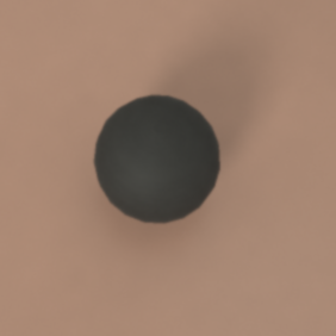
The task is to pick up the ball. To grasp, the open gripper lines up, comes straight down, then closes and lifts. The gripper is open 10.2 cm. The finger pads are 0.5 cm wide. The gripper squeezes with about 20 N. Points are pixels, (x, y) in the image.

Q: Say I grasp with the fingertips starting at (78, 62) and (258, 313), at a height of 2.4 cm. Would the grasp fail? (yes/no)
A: no
